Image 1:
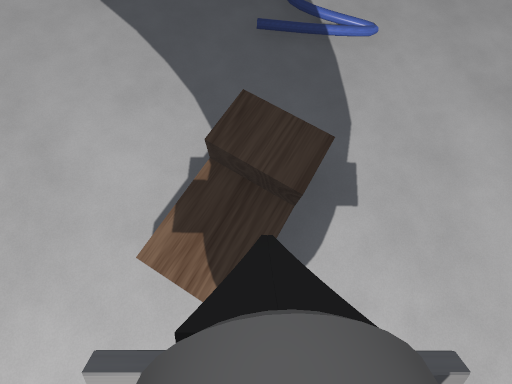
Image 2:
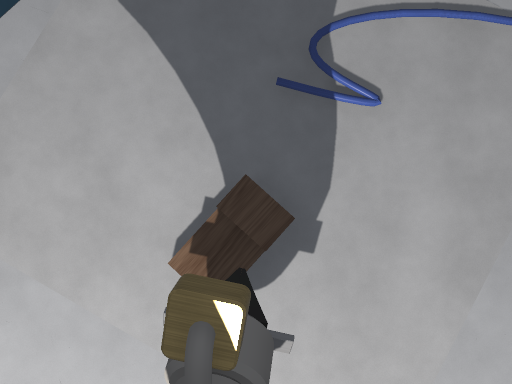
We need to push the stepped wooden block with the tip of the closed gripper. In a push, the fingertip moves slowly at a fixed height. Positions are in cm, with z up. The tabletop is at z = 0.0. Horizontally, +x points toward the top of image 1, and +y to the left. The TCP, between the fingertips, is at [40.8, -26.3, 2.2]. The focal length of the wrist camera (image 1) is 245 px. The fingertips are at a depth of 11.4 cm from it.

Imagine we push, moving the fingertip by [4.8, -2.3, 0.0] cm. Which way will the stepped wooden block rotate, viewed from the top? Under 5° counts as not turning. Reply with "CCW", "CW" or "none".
CCW

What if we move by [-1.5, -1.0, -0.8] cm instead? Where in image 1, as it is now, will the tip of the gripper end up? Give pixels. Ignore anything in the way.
[286, 281]

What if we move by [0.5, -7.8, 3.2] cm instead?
[489, 227]
